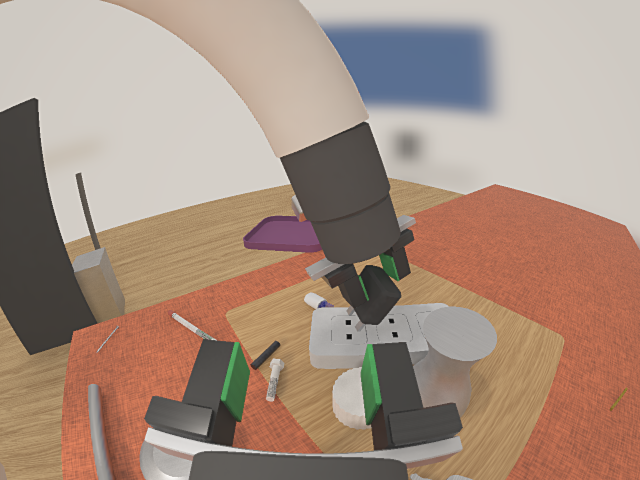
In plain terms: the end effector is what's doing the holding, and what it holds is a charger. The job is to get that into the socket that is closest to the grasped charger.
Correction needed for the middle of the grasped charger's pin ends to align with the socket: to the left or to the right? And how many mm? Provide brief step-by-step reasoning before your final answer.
Leading end at (352, 321), socket at (348, 329)
Gap along the axis ≈ 13.0 mm
Pushed straight in, it lands at (352, 330)
Its miss has a component of 3.7 px to the right
Scale that way ≈ 0.95 px/mm
Offset = 3.7 / 0.95 = 3.9 mm
Final answer: 3.9 mm left
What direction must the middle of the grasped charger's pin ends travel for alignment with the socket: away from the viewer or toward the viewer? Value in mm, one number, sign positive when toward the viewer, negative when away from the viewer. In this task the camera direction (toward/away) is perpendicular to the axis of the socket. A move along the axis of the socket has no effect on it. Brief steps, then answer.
Leading end at (352, 321), socket at (348, 329)
Gap along the axis ≈ 13.0 mm
Pushed straight in, it lands at (352, 330)
Its miss has a component of 0.8 px toward the viewer
Scale that way ≈ 0.64 px/mm
Offset = 0.8 / 0.64 = 1.2 mm
Final answer: -1.2
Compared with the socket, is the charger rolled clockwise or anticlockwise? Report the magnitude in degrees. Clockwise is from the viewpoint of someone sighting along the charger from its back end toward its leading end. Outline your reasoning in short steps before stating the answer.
Across its leading end, its midline runs from (347, 311) to (358, 331)
Matched to the socket, that would run from (352, 312) to (353, 330)
So it's rolled about 24° anticlockwise
Final answer: 24° anticlockwise
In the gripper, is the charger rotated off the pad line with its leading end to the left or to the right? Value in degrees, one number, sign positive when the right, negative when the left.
-42
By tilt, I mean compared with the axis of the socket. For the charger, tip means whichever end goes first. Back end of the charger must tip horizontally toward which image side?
Left
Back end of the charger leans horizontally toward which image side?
Right
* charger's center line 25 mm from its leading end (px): (365, 304)
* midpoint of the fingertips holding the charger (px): (377, 286)
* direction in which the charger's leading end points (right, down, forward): [-0.44, 0.81, 0.39]
